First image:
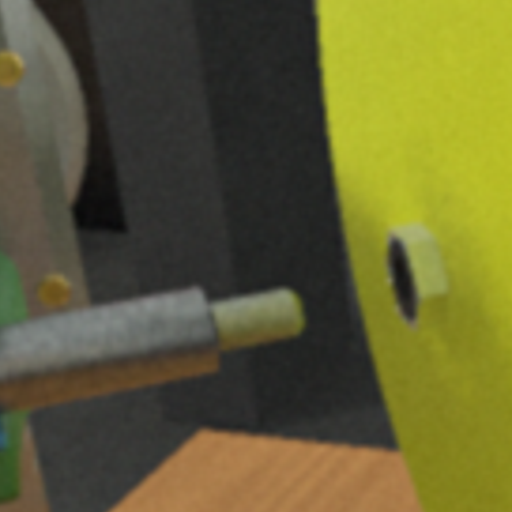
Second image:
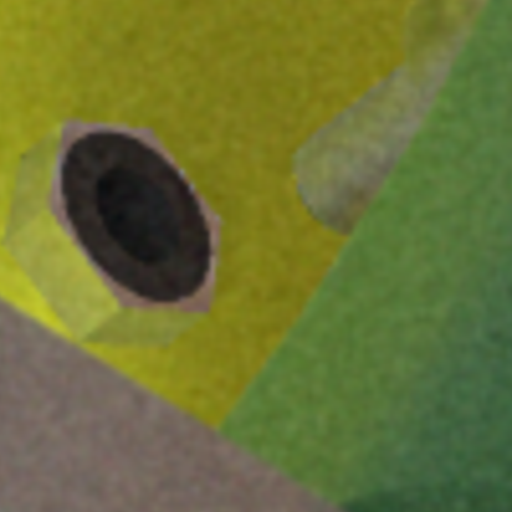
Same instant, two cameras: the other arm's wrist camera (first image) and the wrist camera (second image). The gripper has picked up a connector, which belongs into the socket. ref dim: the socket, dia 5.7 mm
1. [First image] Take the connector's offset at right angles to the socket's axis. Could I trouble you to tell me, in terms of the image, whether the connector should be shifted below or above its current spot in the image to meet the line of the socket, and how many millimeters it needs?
Above, 1.2 mm
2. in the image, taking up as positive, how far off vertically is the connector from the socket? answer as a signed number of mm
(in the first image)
-1.2 mm
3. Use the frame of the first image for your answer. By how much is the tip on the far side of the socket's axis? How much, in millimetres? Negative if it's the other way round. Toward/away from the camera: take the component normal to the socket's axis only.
5.5
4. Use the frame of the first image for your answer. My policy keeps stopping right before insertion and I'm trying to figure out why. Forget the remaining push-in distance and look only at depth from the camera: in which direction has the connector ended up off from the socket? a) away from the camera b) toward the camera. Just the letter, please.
a
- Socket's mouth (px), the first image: (402, 280)
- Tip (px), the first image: (298, 311)
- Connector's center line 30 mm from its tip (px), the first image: (40, 362)
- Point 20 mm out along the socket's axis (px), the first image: (235, 312)
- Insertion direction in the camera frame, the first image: [0.91, -0.23, 0.33]
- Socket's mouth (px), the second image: (136, 215)
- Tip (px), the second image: (325, 196)
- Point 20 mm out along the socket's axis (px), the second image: (393, 11)
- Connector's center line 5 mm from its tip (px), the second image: (392, 144)
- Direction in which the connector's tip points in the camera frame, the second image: [-0.68, 0.61, 0.42]
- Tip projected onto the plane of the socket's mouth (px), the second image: (173, 313)
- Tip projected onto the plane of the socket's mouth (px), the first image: (392, 292)
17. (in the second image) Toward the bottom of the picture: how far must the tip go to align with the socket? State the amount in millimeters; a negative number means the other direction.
-5.1
